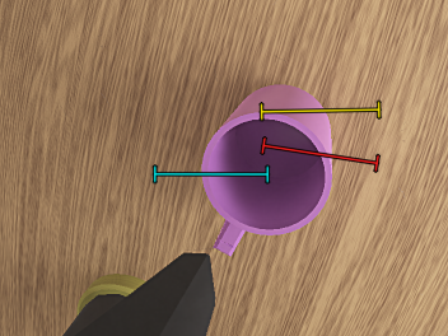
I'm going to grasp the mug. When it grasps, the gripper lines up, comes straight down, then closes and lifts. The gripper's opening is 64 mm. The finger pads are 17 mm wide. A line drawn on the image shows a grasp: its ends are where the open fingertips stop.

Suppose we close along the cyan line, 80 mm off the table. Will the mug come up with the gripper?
Yes
